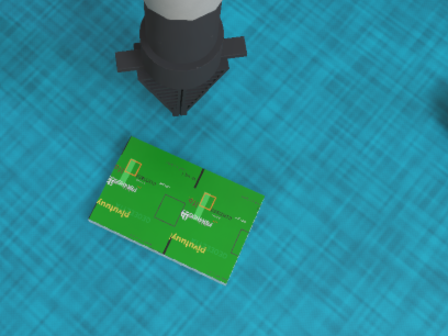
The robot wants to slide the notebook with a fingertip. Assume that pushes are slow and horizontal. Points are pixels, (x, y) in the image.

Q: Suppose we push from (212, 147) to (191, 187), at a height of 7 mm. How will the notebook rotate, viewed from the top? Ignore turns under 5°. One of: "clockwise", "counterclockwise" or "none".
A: none
